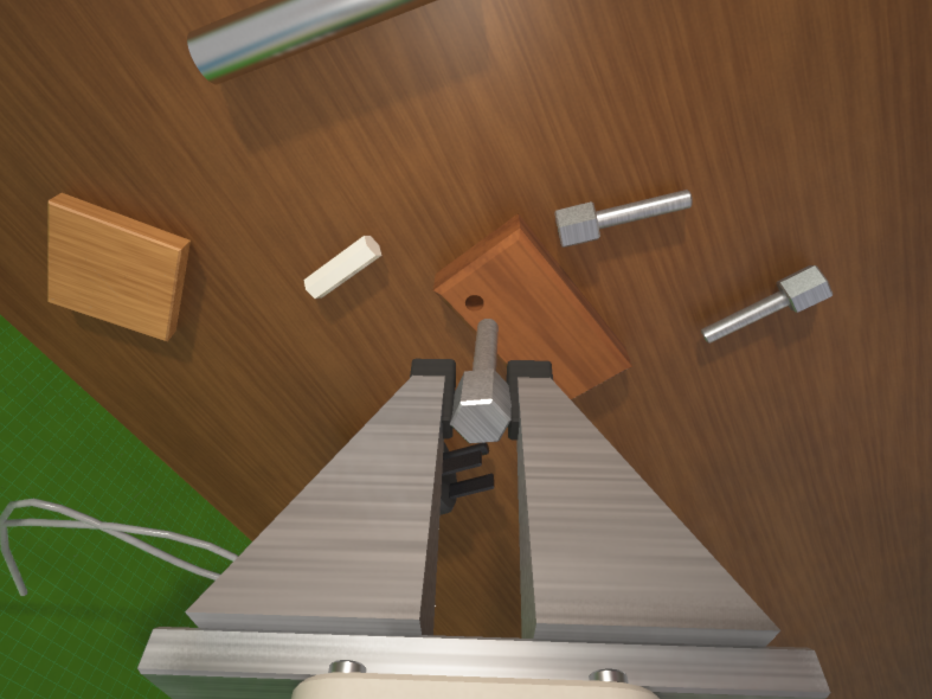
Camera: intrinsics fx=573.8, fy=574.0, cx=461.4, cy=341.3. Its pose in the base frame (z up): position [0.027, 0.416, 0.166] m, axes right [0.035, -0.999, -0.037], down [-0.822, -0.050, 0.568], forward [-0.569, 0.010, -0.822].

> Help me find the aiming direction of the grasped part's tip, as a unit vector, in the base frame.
[-0.05, -0.04, -1.00]
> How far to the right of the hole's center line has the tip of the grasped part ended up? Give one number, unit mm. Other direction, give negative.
4
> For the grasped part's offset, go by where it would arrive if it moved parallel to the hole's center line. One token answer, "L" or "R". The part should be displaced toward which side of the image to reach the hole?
L
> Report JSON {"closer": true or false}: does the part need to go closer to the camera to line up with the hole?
{"closer": false}
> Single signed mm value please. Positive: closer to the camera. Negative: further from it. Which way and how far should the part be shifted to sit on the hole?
-12
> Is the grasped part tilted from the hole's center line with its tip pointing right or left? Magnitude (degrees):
Right, 2°
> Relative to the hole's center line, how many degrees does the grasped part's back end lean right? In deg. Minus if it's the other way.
-2
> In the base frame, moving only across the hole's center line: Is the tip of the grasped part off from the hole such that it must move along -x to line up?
Yes
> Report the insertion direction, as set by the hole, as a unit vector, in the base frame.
[0.00, 0.00, -1.00]
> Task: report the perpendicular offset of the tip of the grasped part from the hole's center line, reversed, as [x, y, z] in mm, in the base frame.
[-11.9, 3.4, 0.0]
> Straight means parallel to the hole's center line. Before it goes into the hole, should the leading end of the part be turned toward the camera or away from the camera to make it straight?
toward
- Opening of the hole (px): (474, 303)
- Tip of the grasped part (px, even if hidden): (487, 326)
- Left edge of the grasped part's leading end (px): (479, 326)
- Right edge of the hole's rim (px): (484, 303)
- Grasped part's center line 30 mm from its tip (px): (482, 398)
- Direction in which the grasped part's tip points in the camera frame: [0.08, -0.52, 0.85]
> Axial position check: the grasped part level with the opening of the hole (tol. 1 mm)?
No
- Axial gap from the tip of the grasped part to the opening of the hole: 31 mm
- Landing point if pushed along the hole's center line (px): (487, 269)
